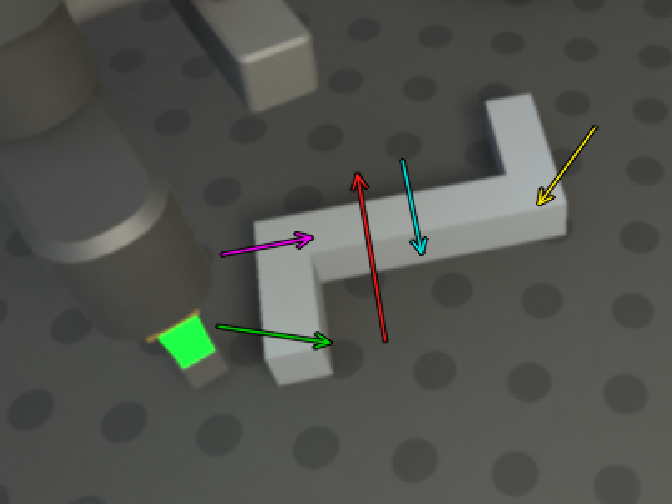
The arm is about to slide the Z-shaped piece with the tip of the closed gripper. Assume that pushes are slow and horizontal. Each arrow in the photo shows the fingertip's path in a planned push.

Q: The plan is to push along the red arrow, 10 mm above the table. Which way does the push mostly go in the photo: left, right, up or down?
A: up

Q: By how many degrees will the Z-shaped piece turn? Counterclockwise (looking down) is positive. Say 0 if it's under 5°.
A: -37
